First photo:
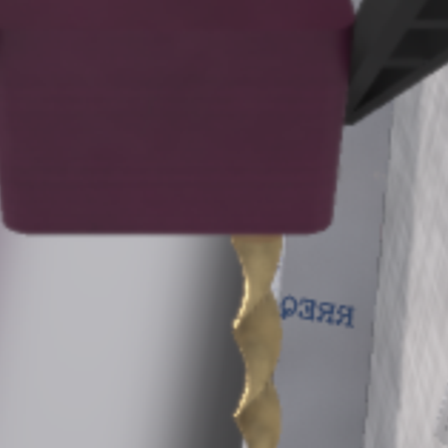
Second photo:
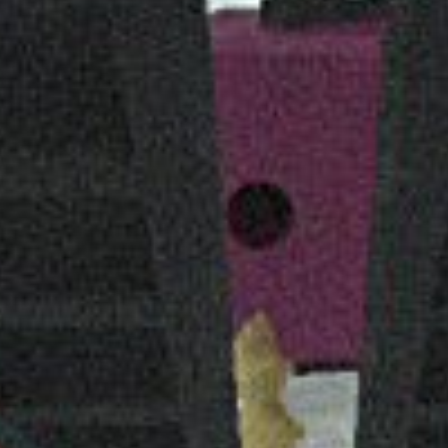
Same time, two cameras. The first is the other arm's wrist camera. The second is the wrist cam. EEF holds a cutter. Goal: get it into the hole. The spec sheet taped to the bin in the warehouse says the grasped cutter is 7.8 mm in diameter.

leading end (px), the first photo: (256, 236)
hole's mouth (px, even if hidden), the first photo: (174, 149)
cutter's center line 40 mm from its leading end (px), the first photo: (258, 423)
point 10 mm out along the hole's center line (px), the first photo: (174, 203)
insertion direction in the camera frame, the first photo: [0.01, -0.82, -0.57]
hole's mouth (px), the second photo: (260, 215)
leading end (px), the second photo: (260, 343)
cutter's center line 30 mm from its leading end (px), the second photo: (272, 435)
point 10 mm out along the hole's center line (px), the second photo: (258, 233)
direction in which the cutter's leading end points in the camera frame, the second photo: [-0.09, -0.46, 0.89]
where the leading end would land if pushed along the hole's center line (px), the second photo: (262, 308)
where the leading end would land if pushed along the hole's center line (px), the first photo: (261, 150)
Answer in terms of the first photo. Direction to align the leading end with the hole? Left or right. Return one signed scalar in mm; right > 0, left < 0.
-12.3
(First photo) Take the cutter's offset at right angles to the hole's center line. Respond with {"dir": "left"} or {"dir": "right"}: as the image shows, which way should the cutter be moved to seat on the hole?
{"dir": "left"}
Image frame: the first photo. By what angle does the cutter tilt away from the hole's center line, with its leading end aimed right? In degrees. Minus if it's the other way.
-3
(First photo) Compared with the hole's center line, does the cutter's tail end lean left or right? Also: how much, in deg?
right, 3 deg
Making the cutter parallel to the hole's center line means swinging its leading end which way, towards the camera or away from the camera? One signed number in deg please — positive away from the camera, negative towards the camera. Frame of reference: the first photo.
-3
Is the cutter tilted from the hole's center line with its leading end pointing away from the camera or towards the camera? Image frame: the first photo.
away
